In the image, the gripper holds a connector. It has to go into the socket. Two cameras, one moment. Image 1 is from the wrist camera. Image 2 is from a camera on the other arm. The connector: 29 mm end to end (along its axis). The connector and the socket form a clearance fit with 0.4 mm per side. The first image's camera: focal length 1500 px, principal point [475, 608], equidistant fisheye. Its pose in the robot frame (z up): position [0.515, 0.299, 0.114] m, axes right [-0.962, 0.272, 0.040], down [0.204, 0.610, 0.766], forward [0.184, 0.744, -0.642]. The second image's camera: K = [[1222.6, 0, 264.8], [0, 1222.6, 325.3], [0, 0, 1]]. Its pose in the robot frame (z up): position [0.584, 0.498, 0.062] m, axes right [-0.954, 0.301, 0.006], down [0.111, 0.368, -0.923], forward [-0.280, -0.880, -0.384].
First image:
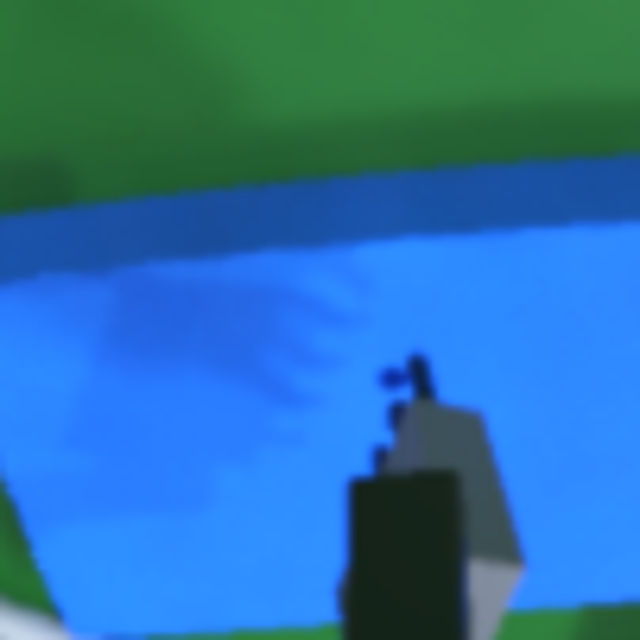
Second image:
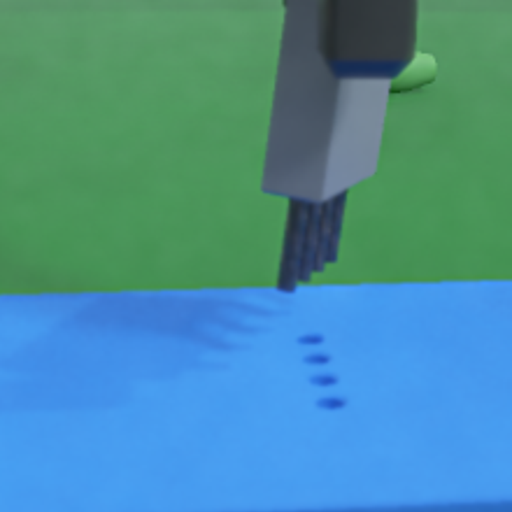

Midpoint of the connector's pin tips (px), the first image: [389, 431]
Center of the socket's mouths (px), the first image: [400, 439]
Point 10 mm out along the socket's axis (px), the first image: [401, 515]
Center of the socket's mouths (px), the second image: [318, 367]
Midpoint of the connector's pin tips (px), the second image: [307, 274]
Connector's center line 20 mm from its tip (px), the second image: [337, 81]
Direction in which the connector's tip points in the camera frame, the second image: [-0.13, 0.95, 0.29]
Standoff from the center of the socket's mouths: 7.1 mm
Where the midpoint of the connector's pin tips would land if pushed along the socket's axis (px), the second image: [306, 337]
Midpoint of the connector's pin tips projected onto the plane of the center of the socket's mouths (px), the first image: [389, 377]
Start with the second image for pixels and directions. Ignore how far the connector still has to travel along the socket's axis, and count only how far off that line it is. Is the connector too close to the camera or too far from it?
Too far
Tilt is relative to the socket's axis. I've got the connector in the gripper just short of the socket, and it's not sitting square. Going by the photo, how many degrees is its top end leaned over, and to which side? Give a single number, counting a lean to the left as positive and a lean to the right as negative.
-7°
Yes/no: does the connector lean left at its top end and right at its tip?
no
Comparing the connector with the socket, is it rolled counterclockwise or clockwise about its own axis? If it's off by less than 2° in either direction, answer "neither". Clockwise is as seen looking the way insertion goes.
Clockwise
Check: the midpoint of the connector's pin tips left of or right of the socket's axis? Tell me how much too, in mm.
Left, 1.3 mm
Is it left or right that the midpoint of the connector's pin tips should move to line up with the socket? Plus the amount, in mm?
Right, 1.3 mm
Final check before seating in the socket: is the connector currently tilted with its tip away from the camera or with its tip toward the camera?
It is tilted with its tip 6° toward the camera.
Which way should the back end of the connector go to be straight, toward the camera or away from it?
Toward the camera, by 6°.
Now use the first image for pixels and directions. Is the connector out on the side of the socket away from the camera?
No
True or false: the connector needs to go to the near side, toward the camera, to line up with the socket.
False
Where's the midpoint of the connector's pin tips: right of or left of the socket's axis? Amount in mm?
Left, 1.0 mm
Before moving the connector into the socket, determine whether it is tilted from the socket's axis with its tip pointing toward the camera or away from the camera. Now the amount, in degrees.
Away, 5°
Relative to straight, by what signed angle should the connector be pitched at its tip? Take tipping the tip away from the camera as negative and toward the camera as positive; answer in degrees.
+5°
